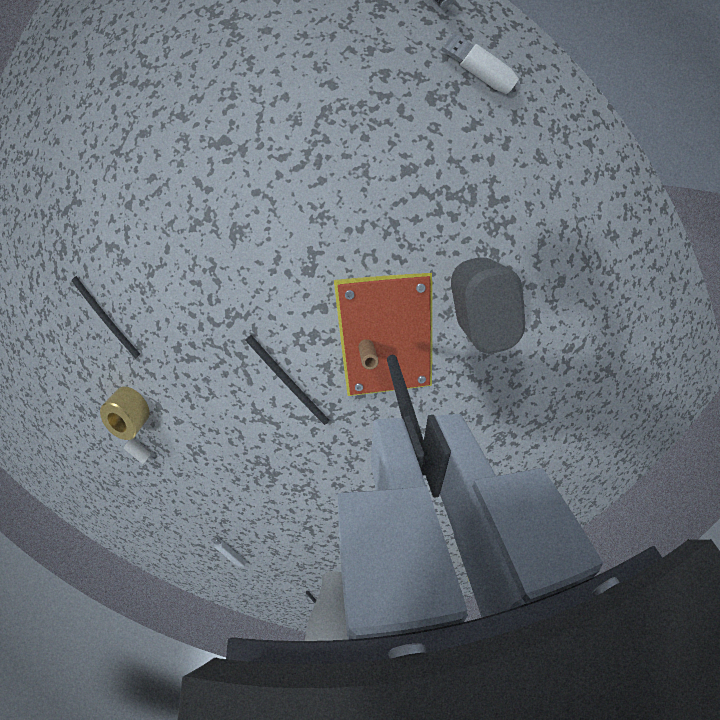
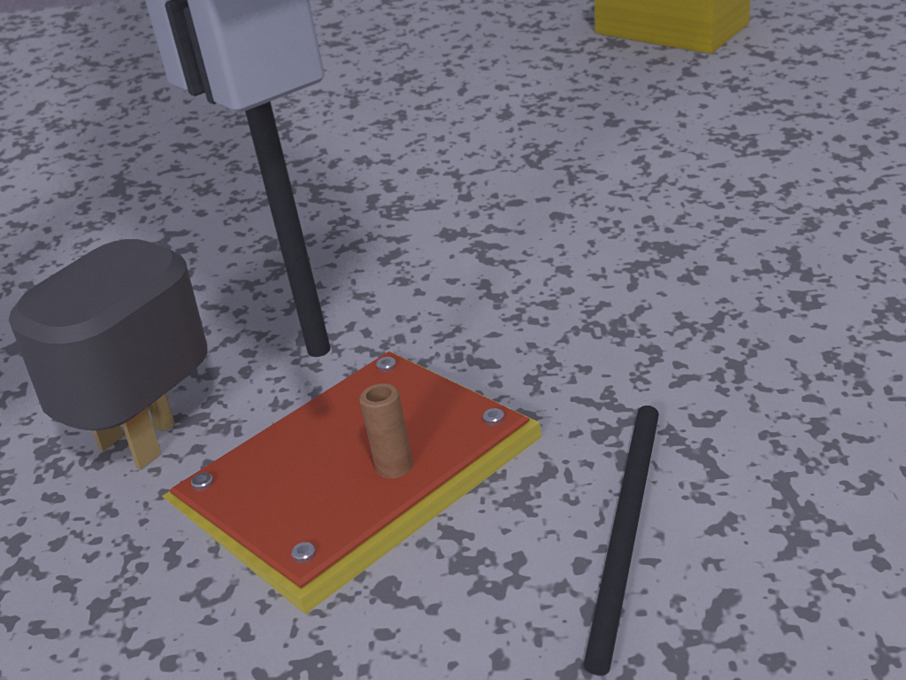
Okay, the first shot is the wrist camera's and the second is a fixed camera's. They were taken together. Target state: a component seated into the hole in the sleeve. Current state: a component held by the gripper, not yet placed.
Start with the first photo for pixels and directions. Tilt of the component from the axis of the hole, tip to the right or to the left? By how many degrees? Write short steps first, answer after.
Tip at [392, 359]
50 mm back along its center line: [411, 425]
If it were straight, that would be at [418, 428]
The difference has a component of 5.9 px to the left
At about 3.11 px/mm, that's 5.9 / 3.11 = 1.9 mm
Its back end leans asin(1.9 / 50) = 2° that way, so its tip points to the right
Final answer: right, 2°
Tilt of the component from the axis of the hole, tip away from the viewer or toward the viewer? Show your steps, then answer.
Tip at [392, 359]
50 mm back along its center line: [411, 425]
If it were straight, that would be at [418, 428]
The difference has a component of 5.1 px toward the viewer
At about 2.35 px/mm, that's 5.1 / 2.35 = 2.2 mm
Its back end leans asin(2.2 / 50) = 3° that way, so its tip points away from the viewer
Final answer: away
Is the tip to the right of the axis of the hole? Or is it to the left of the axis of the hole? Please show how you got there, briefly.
Tip at [392, 359], hole at [370, 362]
Gap along the axis ≈ 10.8 mm
Pushed straight in, it lands at [388, 349]
Its miss has a component of 21.0 px to the right
Scale that way ≈ 2.08 px/mm
Offset = 21.0 / 2.08 = 10.1 mm
Final answer: right
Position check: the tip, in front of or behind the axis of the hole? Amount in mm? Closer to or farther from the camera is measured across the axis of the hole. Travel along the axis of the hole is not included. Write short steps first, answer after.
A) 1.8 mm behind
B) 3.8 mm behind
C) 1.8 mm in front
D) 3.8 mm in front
The first photo: tip at [392, 359], hole at [370, 362]
The second photo: tip at [319, 349], hole at [378, 394]
Let g be the gap along the axis, d the offset away from the first photo's camera, and s the offset to the right in the first photo
s ≈ 10.1 mm
In the first photo it looks 1.1 mm out along the axis: 0.47 g + 0.88 d - 0.06 s = 1.1
In the second photo it looks 11.3 mm out along the axis: 0.83 g + 0.41 d + 0.39 s = 11.3
Solving: g = 10.7 mm, d = -3.8 mm
Final answer: D
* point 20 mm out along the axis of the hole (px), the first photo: [375, 383]
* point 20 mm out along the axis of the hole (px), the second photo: [360, 311]
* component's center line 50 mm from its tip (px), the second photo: [262, 125]
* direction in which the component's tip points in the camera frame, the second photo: [0.13, 0.80, 0.58]
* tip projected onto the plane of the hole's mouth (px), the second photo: [329, 393]
